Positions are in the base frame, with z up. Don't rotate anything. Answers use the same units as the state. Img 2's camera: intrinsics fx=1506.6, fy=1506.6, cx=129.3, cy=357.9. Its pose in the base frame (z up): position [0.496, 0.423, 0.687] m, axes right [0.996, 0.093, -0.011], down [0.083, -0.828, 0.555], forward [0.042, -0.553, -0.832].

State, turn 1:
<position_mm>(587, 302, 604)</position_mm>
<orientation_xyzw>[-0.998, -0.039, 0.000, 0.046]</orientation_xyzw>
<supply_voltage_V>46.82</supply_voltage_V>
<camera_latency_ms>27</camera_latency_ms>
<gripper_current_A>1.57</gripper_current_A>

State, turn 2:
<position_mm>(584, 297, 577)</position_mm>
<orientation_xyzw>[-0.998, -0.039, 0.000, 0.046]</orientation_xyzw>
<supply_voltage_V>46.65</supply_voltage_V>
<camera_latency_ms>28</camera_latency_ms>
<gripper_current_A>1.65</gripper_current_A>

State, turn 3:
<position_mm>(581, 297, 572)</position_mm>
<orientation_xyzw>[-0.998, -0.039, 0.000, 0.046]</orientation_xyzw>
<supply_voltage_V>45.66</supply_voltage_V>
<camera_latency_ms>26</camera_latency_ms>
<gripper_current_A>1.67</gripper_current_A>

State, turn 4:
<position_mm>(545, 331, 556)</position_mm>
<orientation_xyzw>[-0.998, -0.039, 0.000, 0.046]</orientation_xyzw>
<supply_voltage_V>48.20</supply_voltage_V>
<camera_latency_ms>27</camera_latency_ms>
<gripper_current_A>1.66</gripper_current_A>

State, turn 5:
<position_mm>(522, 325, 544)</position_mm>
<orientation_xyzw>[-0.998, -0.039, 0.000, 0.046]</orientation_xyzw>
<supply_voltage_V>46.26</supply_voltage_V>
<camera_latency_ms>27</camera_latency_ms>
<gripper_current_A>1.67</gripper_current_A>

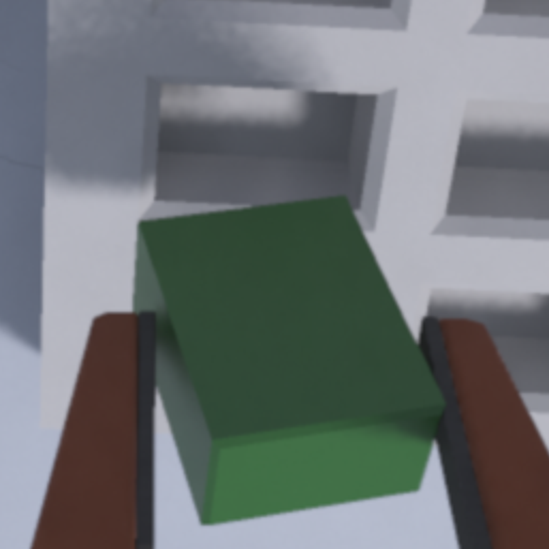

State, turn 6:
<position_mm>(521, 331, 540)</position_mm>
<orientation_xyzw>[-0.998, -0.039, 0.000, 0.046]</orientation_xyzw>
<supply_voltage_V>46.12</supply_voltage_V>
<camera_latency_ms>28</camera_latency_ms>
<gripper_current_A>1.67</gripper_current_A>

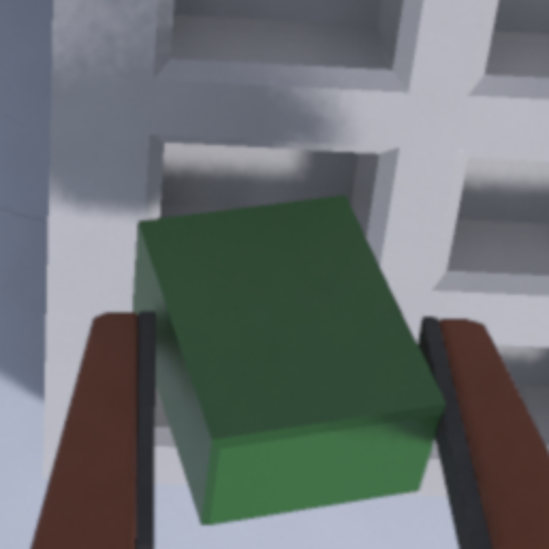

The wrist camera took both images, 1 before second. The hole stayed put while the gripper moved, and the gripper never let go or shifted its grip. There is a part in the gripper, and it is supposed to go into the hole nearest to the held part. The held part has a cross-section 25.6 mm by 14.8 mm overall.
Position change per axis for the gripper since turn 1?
(-66, 29, -64)

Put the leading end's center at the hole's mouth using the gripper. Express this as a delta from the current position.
(5, -1, -12)
